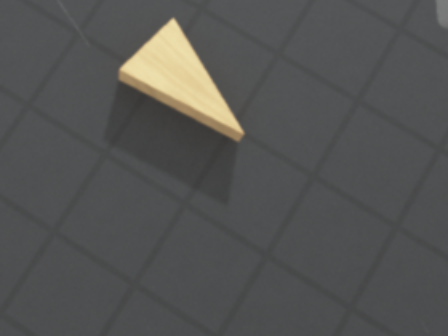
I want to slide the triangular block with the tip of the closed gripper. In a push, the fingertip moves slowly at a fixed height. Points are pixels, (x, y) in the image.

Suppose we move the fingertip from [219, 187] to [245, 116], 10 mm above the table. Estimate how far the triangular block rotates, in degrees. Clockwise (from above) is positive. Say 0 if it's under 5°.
-28
